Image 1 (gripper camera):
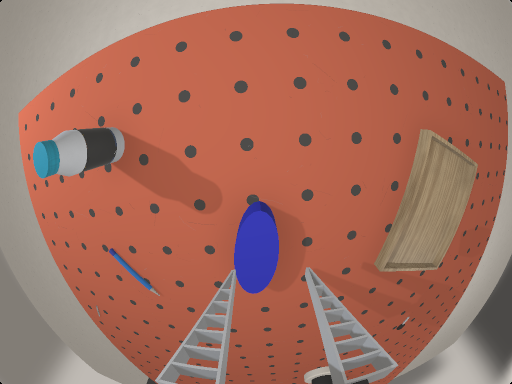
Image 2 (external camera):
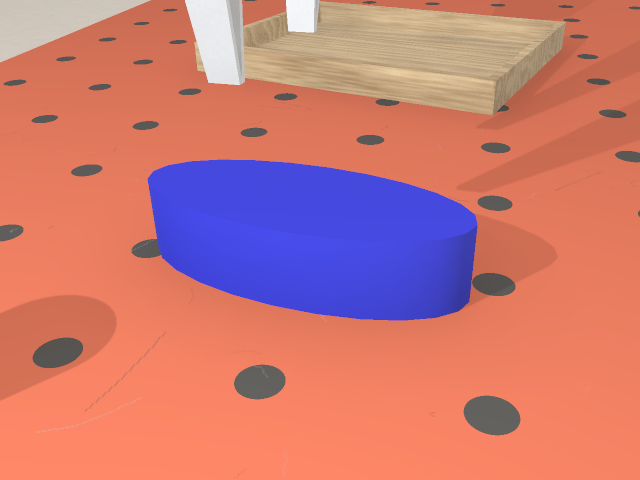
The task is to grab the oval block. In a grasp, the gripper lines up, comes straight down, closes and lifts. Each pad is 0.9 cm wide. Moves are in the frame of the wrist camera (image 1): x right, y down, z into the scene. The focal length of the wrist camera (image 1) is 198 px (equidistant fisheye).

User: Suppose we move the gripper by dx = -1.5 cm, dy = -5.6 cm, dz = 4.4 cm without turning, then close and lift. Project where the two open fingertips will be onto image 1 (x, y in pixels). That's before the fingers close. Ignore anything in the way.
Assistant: (224, 204) and (282, 203)

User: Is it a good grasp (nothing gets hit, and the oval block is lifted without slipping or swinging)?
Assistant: No.

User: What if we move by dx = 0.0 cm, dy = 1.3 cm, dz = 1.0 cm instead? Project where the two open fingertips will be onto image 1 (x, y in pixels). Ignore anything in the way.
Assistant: (237, 282) and (301, 280)

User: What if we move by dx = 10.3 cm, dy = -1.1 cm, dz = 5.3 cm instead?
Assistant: (331, 243) and (373, 238)
